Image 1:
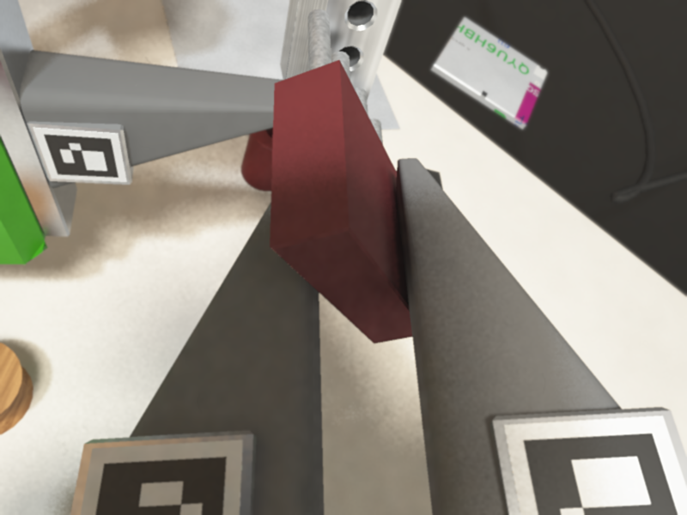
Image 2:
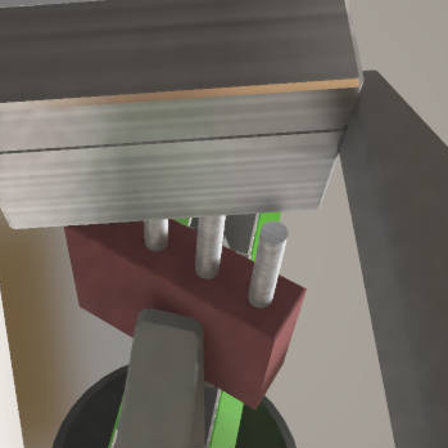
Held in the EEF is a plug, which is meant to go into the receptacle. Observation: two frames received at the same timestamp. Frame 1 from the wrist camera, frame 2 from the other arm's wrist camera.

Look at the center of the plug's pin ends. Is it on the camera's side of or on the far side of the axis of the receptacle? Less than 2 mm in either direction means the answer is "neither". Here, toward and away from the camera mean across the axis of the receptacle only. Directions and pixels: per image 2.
neither

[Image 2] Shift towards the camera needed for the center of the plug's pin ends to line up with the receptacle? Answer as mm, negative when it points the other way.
-0.2

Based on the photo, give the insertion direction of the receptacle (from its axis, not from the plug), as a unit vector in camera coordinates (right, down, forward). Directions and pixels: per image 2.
[-0.05, -0.41, -0.91]

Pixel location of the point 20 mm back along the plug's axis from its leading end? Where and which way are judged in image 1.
[355, 173]

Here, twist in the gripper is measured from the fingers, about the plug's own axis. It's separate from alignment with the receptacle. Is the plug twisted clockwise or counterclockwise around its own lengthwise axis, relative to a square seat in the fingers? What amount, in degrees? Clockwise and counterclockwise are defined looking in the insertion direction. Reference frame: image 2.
19° counterclockwise

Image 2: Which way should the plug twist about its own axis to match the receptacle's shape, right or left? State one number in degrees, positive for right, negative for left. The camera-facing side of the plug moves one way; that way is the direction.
+35

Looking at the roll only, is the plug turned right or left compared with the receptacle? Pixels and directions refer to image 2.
left

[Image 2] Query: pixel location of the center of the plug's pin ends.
[183, 186]

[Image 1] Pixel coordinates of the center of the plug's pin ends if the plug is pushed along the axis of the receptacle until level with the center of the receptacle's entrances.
[345, 66]

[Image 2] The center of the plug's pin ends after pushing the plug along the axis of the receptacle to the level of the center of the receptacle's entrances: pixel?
[183, 175]

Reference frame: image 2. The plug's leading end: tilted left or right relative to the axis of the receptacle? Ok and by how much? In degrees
2° right

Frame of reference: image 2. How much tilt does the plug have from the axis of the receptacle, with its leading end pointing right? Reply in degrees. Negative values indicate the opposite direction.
+2

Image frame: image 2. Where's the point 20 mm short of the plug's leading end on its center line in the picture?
[180, 272]

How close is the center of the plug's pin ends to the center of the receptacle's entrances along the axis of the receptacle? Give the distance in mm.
2.8 mm

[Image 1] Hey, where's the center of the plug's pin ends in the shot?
[348, 77]

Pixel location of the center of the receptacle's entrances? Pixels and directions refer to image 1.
[343, 78]

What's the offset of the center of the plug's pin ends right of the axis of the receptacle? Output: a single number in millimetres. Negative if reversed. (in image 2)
+2.6

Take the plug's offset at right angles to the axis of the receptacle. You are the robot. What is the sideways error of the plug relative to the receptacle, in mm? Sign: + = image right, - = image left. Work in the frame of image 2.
+2.6 mm

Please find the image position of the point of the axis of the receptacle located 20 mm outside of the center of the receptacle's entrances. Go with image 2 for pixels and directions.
[165, 244]

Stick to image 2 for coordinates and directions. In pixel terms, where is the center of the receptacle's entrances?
[161, 175]

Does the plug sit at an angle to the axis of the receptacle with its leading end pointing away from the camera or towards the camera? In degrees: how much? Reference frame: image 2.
9° away

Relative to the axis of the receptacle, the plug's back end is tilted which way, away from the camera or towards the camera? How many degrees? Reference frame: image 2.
9° towards

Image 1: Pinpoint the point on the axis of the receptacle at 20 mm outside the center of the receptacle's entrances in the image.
[368, 168]

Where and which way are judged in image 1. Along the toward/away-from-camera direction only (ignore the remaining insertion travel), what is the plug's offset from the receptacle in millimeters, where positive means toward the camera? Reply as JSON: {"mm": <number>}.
{"mm": 2.4}

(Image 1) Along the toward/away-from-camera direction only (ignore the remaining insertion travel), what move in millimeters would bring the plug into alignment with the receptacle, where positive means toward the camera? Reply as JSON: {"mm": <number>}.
{"mm": -2.4}

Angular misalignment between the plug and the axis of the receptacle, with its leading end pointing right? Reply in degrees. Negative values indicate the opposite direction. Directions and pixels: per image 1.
+9

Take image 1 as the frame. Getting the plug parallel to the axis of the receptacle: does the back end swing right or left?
right

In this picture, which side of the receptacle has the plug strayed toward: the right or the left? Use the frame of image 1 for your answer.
It has strayed toward the right.

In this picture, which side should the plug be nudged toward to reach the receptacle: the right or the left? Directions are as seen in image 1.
It should be nudged toward the left.
